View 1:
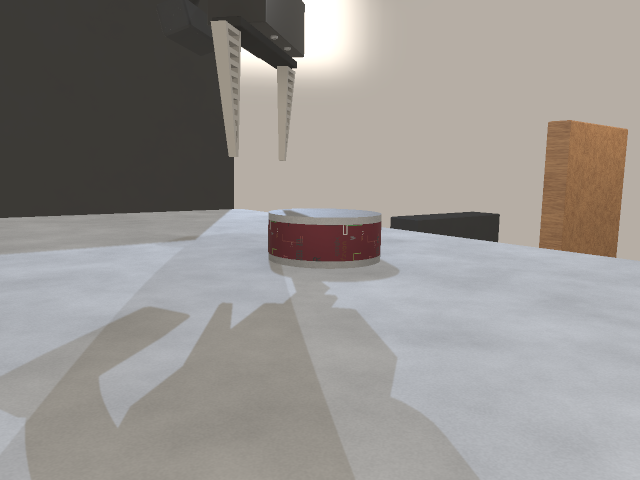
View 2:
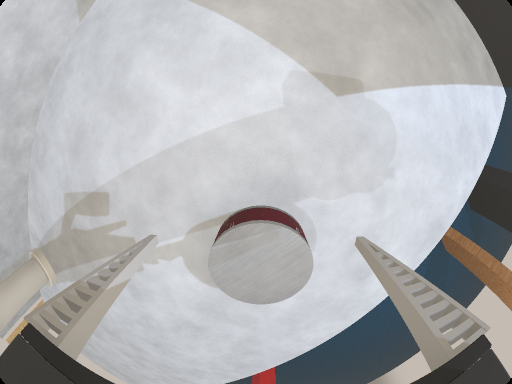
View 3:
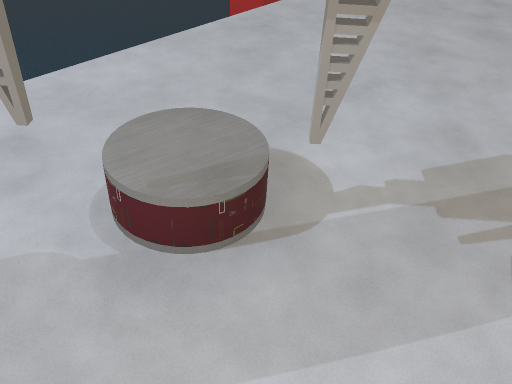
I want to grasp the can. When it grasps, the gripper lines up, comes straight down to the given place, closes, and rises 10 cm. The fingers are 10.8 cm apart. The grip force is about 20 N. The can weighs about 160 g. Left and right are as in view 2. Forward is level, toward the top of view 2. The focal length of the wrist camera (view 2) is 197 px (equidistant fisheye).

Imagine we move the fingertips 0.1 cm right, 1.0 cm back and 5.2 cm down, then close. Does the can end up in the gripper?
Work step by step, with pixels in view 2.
Open fingertips: (190, 218) and (326, 218)
Their height above the table: 2.2 cm
Way in: clear.
The fingers overlap it by 1.3 cm from their tips.
They meet a corner or a slope.
That's too steep for friction to hold.
Answer: No

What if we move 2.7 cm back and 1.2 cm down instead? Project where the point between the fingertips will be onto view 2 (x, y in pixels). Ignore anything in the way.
(256, 269)

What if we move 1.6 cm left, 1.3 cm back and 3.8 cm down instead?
(233, 231)

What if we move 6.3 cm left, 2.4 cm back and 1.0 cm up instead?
(146, 280)

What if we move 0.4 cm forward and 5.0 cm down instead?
(257, 202)

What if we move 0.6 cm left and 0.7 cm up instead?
(242, 252)

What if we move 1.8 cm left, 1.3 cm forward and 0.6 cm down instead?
(219, 214)

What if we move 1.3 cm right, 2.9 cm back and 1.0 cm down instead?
(276, 275)
